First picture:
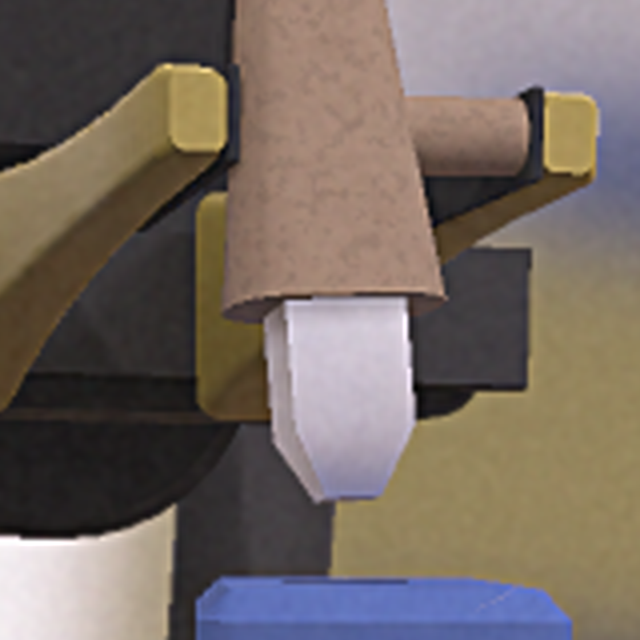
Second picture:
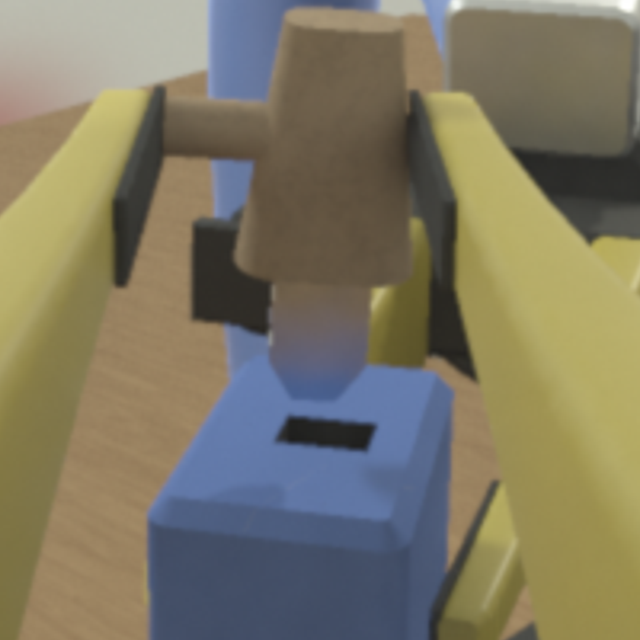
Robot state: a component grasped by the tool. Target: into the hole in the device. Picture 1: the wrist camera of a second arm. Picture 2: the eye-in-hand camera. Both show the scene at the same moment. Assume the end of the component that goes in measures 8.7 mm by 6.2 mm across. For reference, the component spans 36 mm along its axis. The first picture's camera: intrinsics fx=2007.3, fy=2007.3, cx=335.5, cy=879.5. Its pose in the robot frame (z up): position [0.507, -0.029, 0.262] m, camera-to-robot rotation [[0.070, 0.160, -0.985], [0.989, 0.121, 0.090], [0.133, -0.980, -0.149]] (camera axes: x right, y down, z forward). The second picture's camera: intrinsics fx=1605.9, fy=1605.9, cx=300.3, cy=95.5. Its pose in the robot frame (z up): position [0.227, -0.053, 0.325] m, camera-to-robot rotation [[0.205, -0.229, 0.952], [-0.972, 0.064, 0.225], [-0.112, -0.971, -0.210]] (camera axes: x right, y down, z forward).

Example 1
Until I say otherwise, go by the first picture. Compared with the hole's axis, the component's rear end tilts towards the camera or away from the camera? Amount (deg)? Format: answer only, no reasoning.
6° away
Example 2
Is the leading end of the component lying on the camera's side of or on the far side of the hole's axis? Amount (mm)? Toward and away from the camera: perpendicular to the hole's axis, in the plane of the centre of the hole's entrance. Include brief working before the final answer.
The first picture: tip at [348, 499], hole at [344, 582]
The second picture: tip at [313, 392], hole at [326, 433]
Let g be the gap along the axis, d the offset away from the first picture's camera, and s the offset to the right in the first picture
s ≈ 0.3 mm
In the first picture it looks 5.9 mm out along the axis: 1.0 g + 0.02 d = 5.9
In the second picture it looks 3.6 mm out along the axis: 0.91 g - 0.41 d + 0.11 s = 3.6
Solving: g = 5.8 mm, d = 4.2 mm
=> 4.2 mm to the far side
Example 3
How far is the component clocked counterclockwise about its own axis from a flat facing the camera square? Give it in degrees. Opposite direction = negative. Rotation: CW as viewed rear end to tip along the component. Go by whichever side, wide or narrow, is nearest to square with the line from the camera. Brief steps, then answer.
Across its tip, its midline runs from [321, 500] to [375, 497]
Square to the camera, that would run from [320, 501] to [377, 496]
So it's rolled about 17° counterclockwise
=> 17
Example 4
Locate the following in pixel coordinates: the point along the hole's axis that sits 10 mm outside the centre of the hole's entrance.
[345, 435]
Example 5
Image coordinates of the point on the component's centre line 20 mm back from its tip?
[326, 213]
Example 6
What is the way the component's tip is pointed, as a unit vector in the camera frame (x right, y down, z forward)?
[0.08, 0.99, 0.07]
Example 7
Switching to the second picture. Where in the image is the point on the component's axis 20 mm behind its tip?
[329, 193]
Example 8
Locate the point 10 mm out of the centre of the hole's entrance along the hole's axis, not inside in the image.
[328, 334]
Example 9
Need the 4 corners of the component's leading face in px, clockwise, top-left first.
[291, 383], [334, 386], [335, 402], [290, 399]
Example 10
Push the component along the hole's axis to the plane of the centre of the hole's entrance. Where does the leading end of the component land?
[312, 450]
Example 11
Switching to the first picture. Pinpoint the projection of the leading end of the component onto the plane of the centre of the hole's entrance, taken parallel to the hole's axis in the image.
[347, 581]
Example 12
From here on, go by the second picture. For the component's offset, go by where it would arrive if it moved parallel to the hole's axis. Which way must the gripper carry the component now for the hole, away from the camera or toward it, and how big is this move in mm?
Away from the camera, 3.9 mm.
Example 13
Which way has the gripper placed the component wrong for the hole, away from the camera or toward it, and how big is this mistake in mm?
Toward the camera, 3.9 mm.
